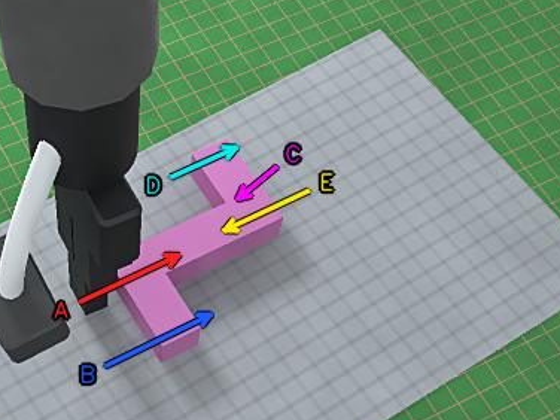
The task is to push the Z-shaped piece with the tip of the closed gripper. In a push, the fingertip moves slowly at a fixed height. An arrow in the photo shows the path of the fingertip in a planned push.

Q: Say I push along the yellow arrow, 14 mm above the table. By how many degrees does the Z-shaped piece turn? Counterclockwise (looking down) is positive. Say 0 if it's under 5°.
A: 0
